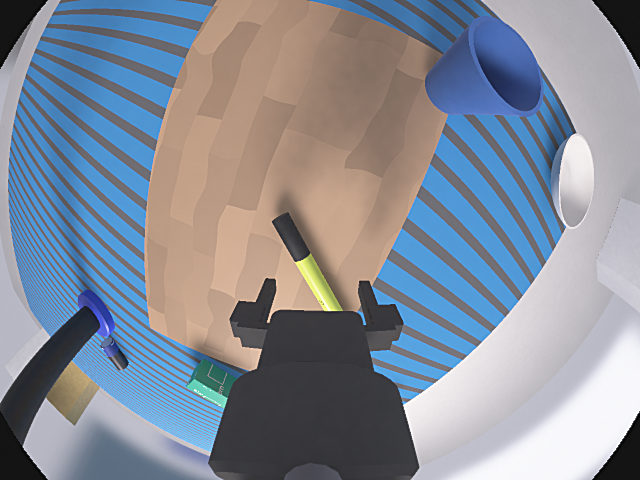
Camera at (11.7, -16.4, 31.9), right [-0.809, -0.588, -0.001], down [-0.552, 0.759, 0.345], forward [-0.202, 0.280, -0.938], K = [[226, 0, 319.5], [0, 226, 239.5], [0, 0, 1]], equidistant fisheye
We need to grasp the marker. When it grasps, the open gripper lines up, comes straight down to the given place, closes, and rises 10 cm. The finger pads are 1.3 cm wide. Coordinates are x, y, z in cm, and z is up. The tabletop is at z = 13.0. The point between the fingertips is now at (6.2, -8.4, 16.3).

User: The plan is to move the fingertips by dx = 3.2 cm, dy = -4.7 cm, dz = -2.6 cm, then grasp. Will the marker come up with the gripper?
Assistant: No
